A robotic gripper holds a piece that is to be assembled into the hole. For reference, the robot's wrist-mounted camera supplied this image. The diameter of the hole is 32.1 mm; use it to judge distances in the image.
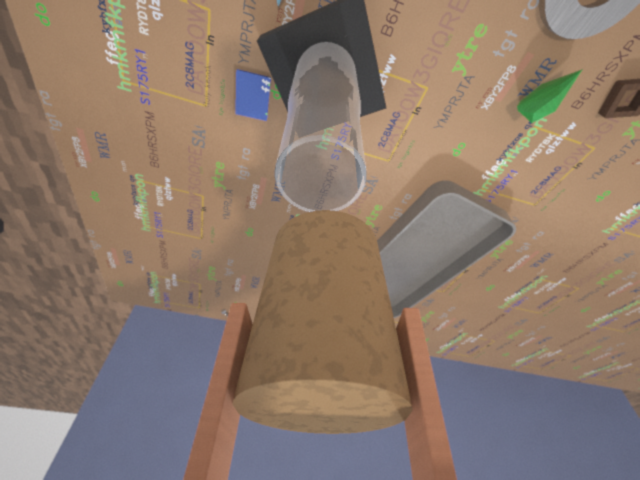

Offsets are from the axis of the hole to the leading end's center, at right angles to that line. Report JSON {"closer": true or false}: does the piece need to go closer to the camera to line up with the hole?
{"closer": false}
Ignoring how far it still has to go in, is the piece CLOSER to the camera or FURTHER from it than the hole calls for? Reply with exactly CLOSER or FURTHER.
CLOSER
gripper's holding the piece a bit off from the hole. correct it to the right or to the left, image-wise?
to the left
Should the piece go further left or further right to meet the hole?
left
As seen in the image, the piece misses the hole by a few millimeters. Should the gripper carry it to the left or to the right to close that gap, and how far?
To the left, 2.7 mm
